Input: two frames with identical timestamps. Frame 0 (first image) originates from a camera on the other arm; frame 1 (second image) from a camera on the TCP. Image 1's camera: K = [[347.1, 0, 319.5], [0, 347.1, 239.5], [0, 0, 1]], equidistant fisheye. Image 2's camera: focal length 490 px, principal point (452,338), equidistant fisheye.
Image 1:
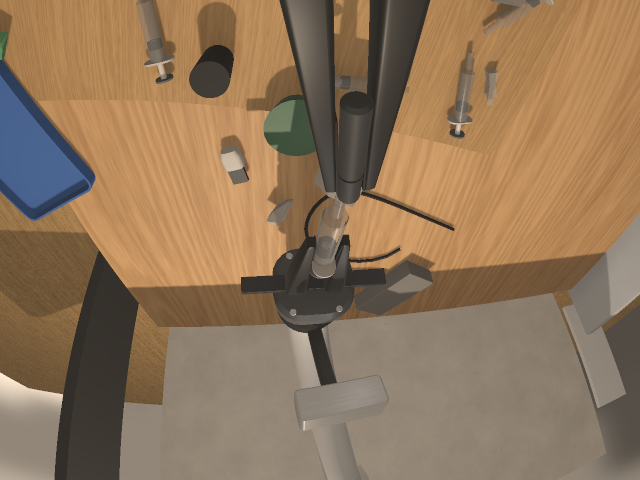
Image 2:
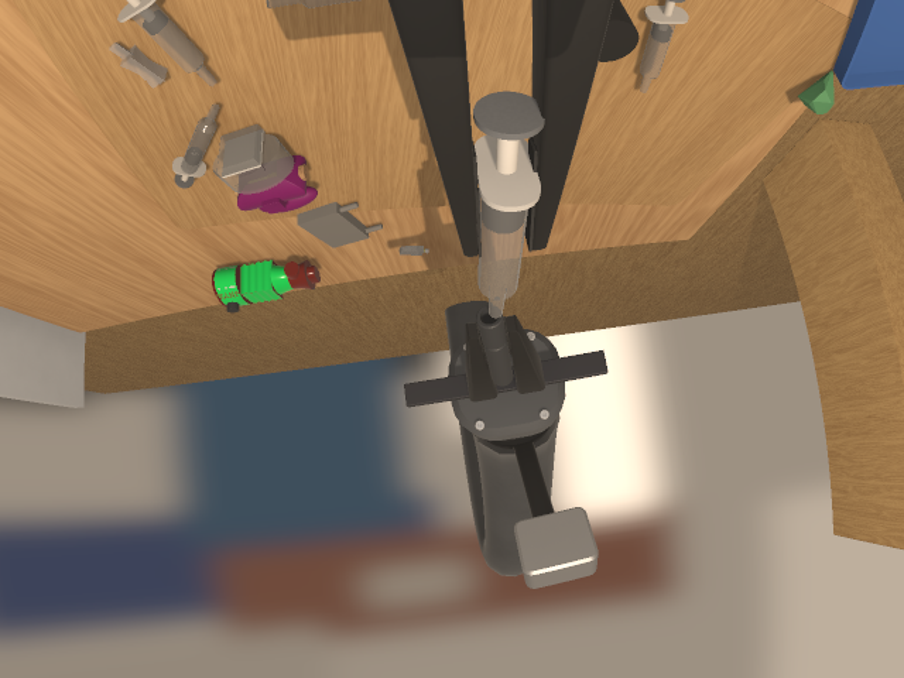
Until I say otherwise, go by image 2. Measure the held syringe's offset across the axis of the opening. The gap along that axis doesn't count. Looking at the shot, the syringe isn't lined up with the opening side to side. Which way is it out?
Right

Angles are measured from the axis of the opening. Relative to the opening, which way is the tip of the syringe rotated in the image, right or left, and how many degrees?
Left, 8 degrees

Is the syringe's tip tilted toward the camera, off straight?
No.

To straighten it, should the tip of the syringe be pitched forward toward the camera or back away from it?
The tip should be pitched forward toward the camera.
